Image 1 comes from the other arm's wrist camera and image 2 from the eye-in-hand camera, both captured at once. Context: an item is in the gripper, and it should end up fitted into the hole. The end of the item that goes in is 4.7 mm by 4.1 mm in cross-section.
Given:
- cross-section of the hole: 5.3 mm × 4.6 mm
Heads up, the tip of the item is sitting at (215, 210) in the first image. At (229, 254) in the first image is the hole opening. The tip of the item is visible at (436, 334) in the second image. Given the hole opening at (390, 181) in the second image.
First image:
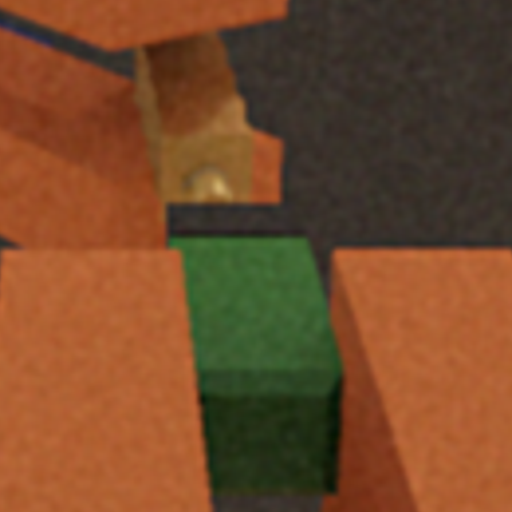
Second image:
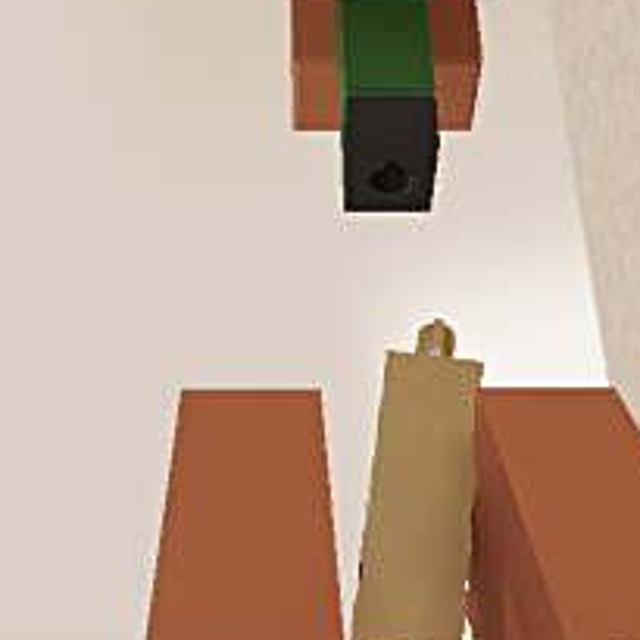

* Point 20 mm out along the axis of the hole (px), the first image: (215, 178)
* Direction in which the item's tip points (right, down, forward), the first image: [0.07, 0.48, -0.88]
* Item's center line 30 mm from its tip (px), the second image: (411, 584)
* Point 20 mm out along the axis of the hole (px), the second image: (400, 326)
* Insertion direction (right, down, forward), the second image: [-0.02, -0.82, 0.57]
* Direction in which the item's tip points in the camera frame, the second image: [0.13, -0.77, 0.62]
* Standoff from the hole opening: 2.1 cm
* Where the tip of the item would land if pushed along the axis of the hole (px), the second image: (424, 182)
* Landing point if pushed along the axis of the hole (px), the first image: (229, 294)
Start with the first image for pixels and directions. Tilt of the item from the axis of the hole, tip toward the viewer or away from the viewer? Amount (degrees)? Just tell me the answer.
Away, 9°
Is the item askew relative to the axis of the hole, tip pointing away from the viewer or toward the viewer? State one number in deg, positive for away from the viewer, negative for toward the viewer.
9
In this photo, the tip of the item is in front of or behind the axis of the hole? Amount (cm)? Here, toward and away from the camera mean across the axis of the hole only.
Behind, 0.4 cm
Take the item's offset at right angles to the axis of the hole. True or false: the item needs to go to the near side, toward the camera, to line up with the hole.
True
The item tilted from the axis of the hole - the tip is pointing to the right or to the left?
Right
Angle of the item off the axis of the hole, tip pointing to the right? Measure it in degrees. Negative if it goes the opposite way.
2
